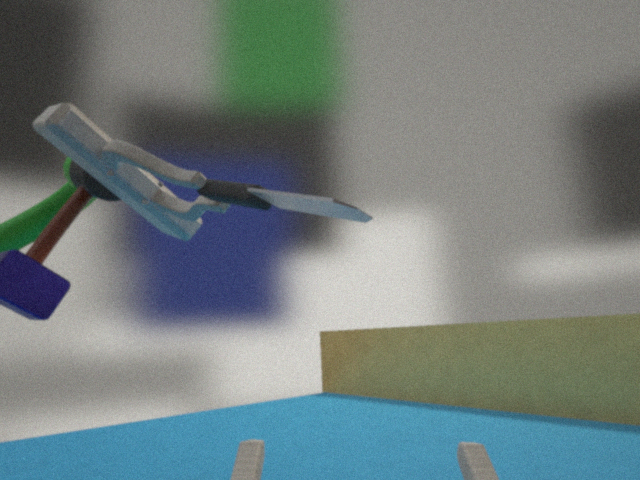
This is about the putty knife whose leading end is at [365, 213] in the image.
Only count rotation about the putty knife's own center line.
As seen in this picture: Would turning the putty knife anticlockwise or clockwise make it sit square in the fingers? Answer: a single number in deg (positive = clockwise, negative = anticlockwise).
17

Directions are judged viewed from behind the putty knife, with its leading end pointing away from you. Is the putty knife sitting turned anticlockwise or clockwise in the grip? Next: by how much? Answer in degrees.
17° clockwise
